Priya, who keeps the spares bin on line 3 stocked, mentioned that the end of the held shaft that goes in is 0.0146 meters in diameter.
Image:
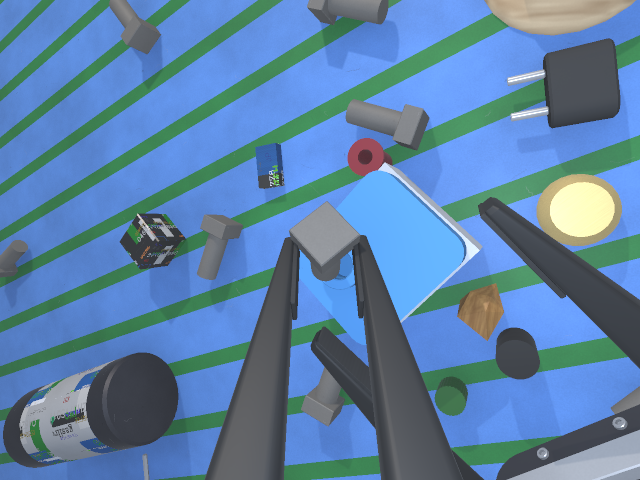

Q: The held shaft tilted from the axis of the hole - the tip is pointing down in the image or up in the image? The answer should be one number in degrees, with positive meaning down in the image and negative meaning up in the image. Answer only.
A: +18
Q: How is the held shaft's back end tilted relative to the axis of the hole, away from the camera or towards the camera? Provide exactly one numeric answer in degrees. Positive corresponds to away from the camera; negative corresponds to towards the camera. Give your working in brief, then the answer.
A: Tip at [325, 267]
30 mm back along its center line: [324, 245]
If it were straight, that would be at [298, 274]
The difference has a component of 28.2 px towards the camera
At about 2.04 px/mm, that's 28.2 / 2.04 = 13.8 mm
Its back end leans asin(13.8 / 30) = 27° that way, so its tip points away from the camera
=> -27
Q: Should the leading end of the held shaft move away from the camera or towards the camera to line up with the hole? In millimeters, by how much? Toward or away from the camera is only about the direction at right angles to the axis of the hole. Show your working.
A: Tip at [325, 267], hole at [337, 264]
Gap along the axis ≈ 7.0 mm
Pushed straight in, it lands at [330, 266]
Its miss has a component of 7.1 px away from the camera
Scale that way ≈ 1.76 px/mm
Offset = 7.1 / 1.76 = 4.0 mm
=> Towards, 4.0 mm
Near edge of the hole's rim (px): [351, 261]
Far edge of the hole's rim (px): [325, 268]
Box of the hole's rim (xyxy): [324, 250, 351, 279]
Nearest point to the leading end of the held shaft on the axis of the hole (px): [332, 266]
